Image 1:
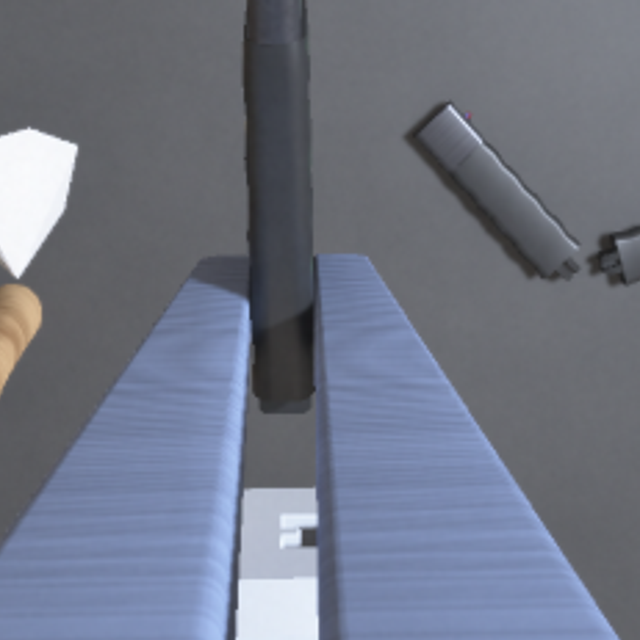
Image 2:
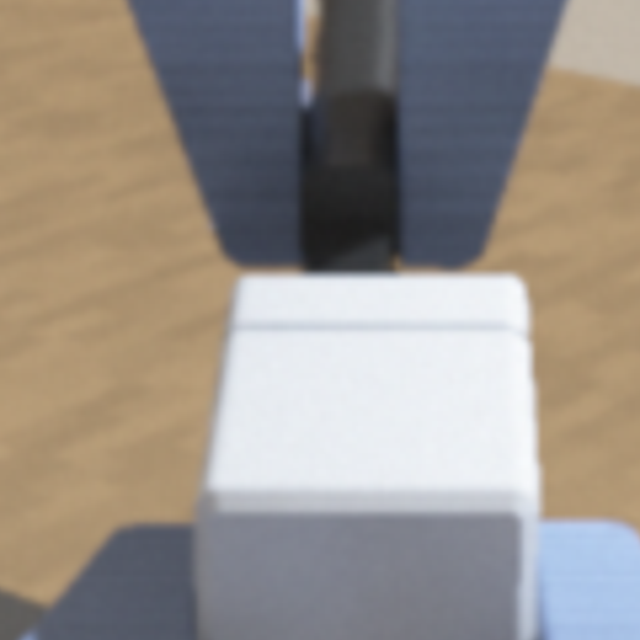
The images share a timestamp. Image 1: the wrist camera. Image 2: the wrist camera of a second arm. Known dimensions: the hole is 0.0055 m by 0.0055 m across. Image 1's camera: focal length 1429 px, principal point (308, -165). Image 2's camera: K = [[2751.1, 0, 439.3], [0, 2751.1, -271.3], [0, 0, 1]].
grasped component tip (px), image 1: (285, 400)
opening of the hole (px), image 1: (310, 530)
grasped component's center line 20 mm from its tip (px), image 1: (281, 225)
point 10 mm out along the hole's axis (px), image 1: (308, 437)
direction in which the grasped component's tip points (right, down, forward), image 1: [0.02, 0.97, 0.25]
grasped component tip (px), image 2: (346, 301)
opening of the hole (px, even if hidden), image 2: (377, 409)
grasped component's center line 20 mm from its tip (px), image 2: (356, 125)
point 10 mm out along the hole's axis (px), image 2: (380, 329)
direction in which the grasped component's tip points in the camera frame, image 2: [0.00, 0.42, -0.91]
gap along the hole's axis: 13.9 mm
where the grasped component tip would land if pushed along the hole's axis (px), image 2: (338, 411)
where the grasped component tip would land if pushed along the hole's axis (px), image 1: (288, 530)
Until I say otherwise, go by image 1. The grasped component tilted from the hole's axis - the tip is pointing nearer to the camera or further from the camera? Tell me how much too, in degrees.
10° further
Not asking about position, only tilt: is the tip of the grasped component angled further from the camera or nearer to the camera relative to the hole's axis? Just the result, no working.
further
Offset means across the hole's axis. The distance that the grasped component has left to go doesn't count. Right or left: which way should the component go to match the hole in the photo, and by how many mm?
Right, 2.2 mm
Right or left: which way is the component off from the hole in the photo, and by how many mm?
Left, 2.2 mm
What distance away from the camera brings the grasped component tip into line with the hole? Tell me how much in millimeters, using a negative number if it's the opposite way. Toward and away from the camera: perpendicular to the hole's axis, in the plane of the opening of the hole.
-0.1
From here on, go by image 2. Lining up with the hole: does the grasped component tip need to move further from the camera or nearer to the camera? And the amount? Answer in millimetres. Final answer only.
0.2 mm nearer
